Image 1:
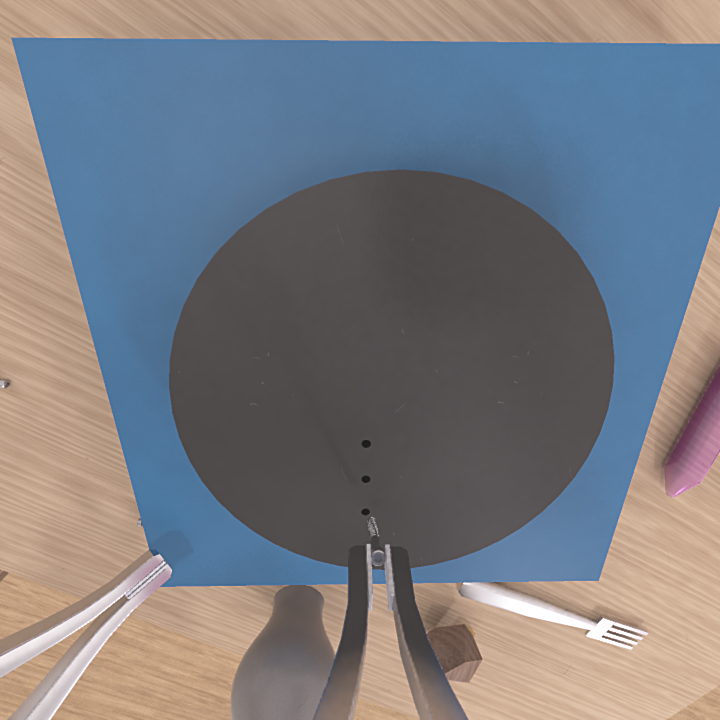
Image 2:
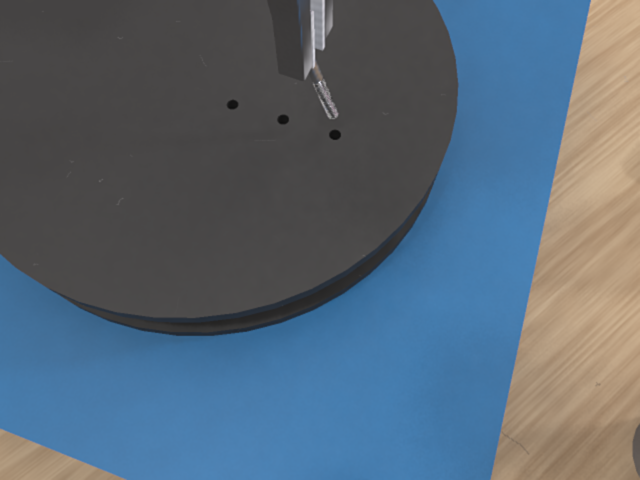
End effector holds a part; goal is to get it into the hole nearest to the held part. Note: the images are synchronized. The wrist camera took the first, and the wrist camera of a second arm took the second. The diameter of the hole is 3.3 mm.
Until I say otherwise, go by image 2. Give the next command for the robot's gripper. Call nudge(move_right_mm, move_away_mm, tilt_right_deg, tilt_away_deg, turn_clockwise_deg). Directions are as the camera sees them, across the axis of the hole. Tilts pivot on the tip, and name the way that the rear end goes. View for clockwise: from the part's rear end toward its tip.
nudge(0.6, -2.2, 18, -8, 0)
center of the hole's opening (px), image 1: (365, 512)
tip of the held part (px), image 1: (371, 520)
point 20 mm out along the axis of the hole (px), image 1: (367, 557)
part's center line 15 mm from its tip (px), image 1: (375, 542)
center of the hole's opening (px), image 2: (335, 134)
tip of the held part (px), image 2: (333, 115)
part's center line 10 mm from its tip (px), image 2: (321, 88)
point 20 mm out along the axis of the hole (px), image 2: (336, 87)
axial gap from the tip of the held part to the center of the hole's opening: 0.6 cm
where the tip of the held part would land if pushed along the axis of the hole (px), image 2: (332, 127)
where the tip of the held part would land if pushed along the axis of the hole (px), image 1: (370, 509)
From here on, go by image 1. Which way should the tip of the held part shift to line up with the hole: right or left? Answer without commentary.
left
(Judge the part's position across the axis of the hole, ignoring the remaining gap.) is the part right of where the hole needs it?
yes
